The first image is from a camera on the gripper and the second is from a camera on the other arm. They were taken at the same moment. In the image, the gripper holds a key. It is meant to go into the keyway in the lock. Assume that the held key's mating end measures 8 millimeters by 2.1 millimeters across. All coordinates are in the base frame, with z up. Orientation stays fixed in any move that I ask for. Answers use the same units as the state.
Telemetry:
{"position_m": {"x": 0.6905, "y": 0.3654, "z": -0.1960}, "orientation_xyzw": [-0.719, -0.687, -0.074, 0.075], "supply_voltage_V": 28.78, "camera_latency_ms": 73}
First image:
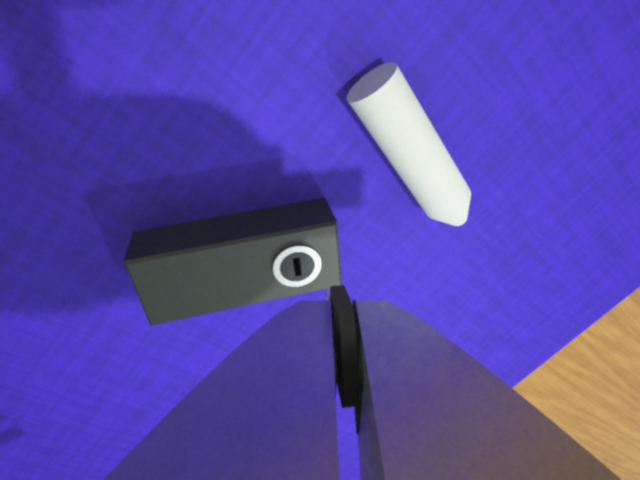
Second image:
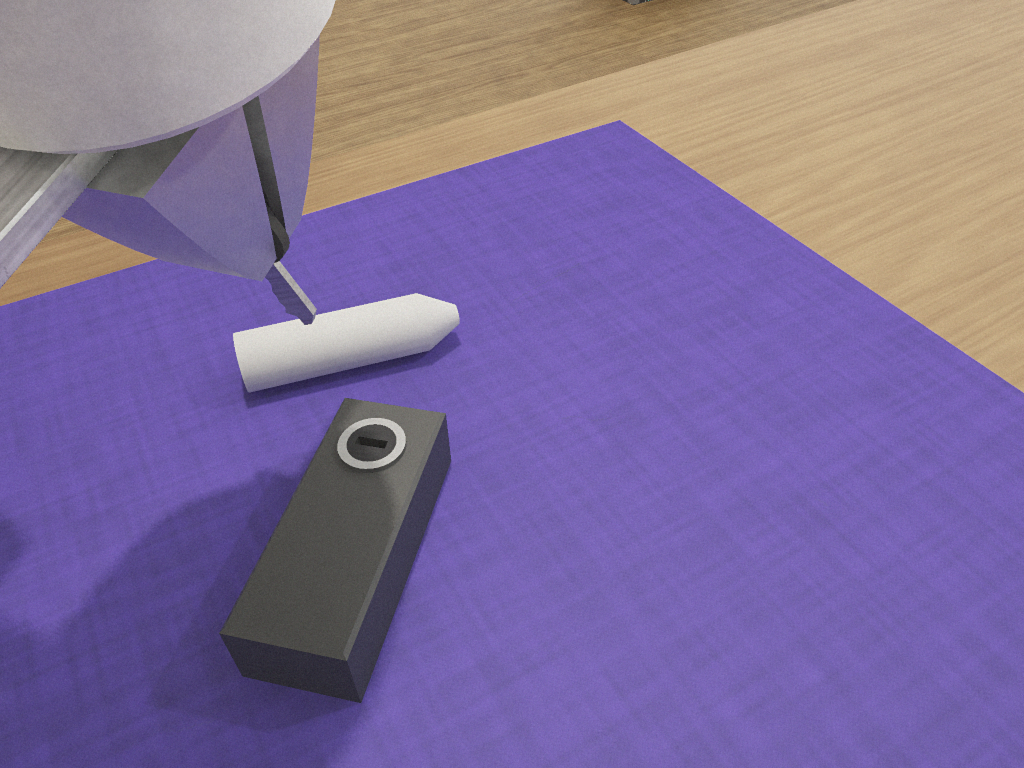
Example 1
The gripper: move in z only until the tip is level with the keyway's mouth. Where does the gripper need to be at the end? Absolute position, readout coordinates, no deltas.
{"x": 0.6905, "y": 0.3654, "z": -0.2334}
